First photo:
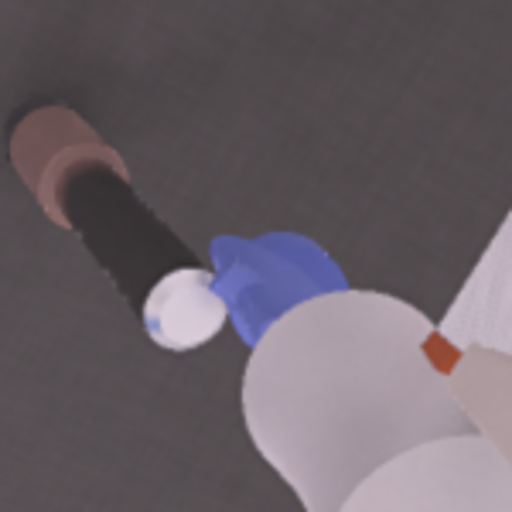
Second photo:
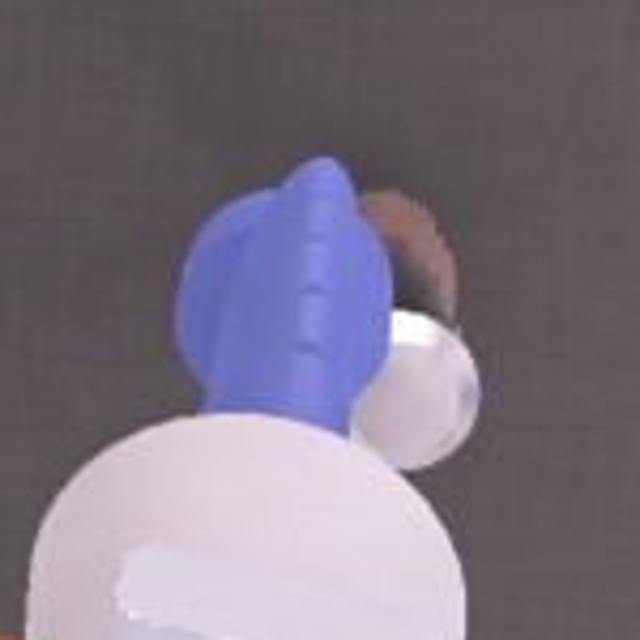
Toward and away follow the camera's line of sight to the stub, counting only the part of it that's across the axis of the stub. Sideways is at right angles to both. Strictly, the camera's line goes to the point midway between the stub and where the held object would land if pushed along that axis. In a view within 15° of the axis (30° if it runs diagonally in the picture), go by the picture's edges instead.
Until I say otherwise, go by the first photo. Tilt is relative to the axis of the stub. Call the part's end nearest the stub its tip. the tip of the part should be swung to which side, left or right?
left

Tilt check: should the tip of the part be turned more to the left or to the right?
left

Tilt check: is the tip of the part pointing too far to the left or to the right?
right

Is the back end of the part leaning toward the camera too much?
Yes

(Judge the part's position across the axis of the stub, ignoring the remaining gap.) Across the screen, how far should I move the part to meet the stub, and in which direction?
14 mm to the left

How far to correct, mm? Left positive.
14 mm

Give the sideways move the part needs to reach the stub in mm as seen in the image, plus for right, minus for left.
-14 mm
